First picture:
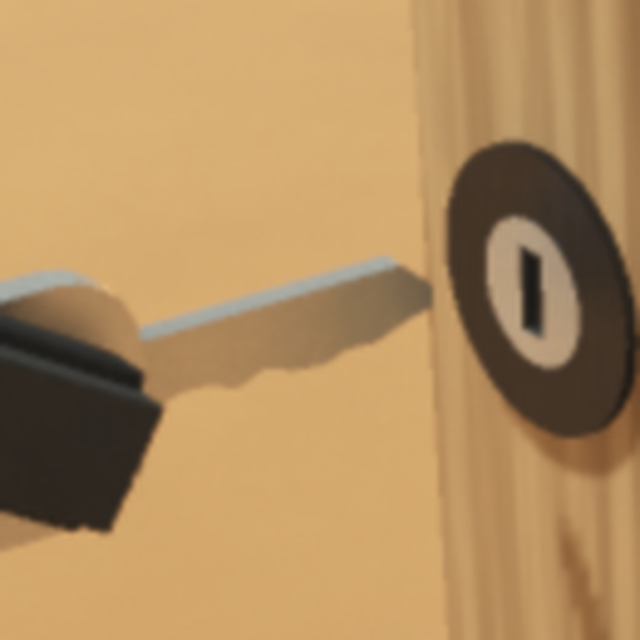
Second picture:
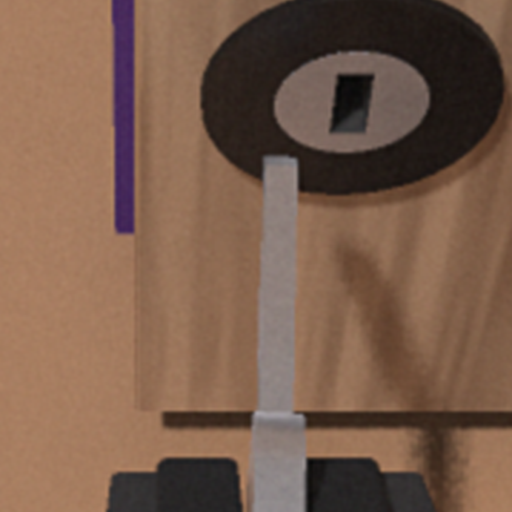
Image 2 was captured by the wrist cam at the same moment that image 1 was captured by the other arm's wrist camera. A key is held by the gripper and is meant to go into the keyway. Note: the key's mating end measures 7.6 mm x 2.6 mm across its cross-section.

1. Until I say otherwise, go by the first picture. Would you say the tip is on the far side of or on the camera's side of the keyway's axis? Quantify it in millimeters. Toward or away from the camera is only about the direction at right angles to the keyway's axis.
far side, 5.8 mm

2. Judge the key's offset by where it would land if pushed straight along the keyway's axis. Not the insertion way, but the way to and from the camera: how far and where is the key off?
5.8 mm too far from the camera

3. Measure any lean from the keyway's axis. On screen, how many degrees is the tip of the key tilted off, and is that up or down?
2°, down

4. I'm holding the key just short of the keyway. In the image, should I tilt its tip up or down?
Up

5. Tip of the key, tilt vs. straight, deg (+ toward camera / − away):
3°

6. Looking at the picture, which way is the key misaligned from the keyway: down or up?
Up

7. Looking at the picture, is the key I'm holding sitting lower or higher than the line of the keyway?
higher
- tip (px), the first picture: x=424, y=290
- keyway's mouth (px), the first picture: x=532, y=292
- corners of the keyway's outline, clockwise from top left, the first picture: x=519, y=243, x=541, y=255, x=545, y=341, x=522, y=329
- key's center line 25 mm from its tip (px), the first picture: x=171, y=366
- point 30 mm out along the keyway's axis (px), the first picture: x=239, y=393
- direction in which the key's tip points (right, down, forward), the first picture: [0.87, -0.28, 0.41]
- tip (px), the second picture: x=279, y=165
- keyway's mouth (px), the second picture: x=351, y=103
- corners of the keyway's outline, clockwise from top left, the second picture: x=336, y=72, x=375, y=72, x=365, y=133, x=328, y=133
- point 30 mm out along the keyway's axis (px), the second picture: x=373, y=395
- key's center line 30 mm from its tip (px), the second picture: x=272, y=469
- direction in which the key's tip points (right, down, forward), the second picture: [0.06, -0.85, 0.52]
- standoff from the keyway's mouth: 6.8 mm
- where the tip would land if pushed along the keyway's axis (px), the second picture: x=276, y=103
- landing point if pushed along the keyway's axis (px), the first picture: x=488, y=269
